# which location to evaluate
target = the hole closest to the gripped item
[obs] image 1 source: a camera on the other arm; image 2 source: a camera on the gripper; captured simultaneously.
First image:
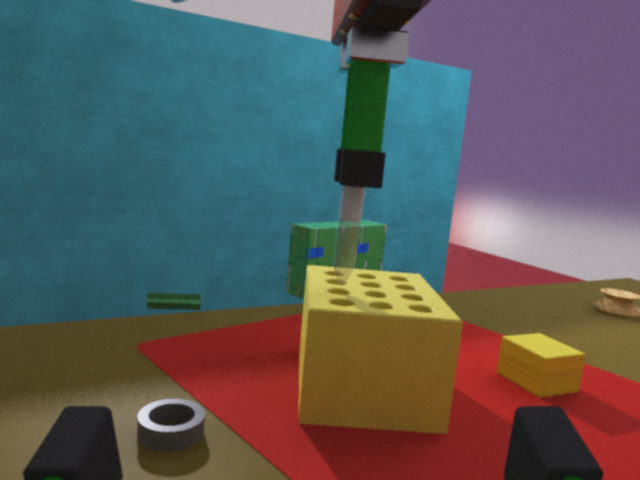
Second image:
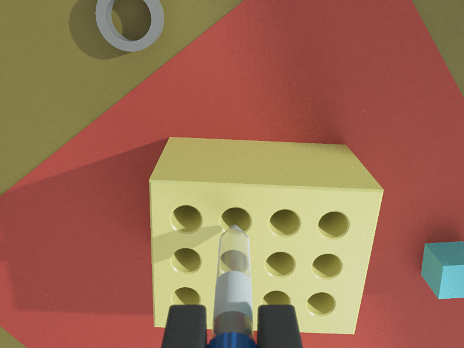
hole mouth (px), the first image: [338, 291]
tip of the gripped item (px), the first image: [341, 285]
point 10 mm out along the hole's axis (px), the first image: [340, 273]
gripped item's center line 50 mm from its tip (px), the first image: [353, 194]
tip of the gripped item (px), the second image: [234, 227]
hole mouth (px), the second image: [235, 221]
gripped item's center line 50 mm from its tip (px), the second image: [232, 316]
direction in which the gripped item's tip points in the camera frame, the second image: [0.01, -0.40, 0.92]
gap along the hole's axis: 3.4 mm
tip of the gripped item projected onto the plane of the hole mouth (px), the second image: [234, 223]
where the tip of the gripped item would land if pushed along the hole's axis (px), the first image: [340, 291]

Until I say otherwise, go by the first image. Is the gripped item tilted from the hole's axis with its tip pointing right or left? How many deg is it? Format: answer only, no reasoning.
left, 2°

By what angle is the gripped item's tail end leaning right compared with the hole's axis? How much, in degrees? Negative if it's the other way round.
2

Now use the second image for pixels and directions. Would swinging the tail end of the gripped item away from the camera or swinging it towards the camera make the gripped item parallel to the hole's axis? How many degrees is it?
towards, 2°

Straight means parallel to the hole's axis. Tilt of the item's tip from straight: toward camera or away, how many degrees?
Toward, 2°
